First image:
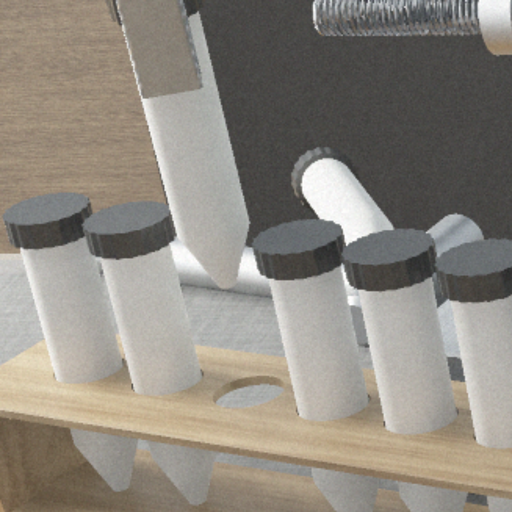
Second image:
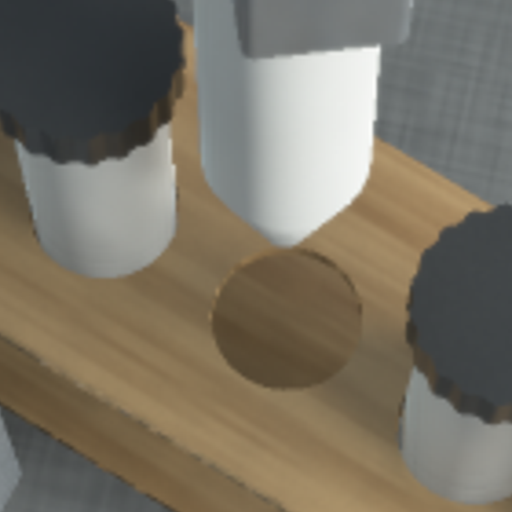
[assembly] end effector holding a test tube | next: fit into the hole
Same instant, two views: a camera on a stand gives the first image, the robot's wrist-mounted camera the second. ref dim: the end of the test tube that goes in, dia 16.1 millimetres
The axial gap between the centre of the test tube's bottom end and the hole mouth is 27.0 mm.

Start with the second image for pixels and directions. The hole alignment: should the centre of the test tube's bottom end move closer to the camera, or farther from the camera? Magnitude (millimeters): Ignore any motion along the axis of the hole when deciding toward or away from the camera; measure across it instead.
0.2 mm farther
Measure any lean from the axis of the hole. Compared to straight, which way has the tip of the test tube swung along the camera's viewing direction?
Toward the camera
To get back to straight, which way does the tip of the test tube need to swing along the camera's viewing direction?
Away from the camera
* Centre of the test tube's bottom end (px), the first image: (227, 284)
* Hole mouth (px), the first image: (248, 391)
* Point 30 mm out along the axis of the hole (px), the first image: (221, 272)
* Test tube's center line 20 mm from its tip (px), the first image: (207, 207)
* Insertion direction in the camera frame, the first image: [0.10, 0.86, 0.51]
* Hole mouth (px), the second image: (287, 317)
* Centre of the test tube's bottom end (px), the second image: (284, 229)
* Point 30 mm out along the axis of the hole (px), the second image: (292, 216)
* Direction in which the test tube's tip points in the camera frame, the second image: [-0.04, 0.38, 0.92]
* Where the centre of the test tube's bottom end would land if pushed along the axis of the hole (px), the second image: (280, 319)
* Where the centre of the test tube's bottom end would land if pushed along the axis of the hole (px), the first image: (252, 391)
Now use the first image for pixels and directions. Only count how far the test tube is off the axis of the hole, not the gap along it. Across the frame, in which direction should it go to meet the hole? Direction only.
left
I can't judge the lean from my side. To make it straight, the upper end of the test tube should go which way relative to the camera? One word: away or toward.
away
